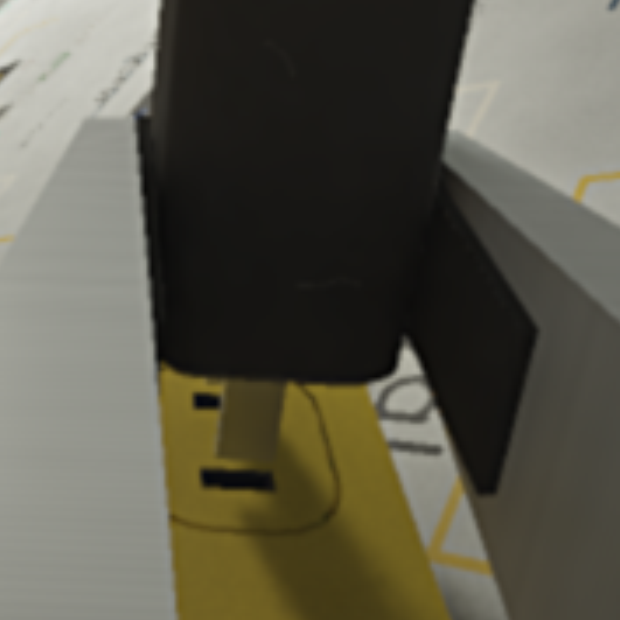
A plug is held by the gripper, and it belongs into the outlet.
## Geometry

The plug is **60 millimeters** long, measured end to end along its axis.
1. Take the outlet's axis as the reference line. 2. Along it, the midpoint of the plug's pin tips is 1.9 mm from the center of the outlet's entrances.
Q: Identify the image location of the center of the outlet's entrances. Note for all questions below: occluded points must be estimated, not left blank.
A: (231, 438)

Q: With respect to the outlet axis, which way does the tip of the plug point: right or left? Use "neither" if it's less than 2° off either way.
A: neither

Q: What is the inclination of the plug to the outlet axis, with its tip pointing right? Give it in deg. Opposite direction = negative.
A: -1

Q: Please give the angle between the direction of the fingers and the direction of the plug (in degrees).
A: 92

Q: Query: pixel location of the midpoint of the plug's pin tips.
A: (237, 419)

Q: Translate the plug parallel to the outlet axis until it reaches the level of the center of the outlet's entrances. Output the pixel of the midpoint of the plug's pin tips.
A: (235, 433)

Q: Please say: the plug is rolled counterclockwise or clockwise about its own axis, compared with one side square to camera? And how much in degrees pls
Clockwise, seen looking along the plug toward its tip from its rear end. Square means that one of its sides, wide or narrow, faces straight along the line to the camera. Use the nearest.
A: 12° counterclockwise

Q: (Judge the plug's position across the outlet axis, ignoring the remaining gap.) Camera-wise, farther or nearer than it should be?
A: Farther

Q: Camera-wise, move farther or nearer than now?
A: Nearer

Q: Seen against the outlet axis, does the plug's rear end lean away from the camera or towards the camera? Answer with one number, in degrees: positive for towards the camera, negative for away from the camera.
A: -1

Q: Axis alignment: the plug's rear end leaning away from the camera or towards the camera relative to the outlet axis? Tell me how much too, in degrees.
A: 1° away
